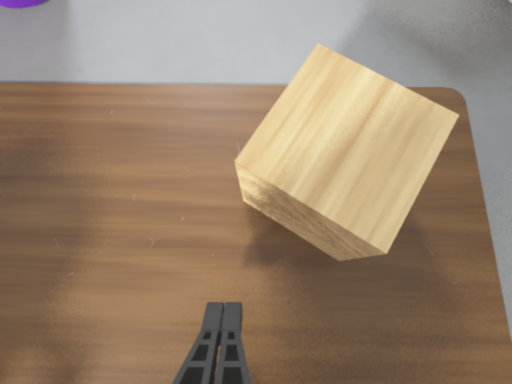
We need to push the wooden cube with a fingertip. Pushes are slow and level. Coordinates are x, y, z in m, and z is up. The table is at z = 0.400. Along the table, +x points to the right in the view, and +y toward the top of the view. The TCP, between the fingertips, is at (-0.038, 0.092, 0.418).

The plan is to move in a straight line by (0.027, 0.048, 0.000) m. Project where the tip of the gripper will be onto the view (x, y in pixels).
(291, 191)

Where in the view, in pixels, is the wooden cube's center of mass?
(329, 166)

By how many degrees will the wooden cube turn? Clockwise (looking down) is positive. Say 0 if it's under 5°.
6

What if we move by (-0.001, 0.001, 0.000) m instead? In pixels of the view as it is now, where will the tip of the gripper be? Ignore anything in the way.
(221, 305)
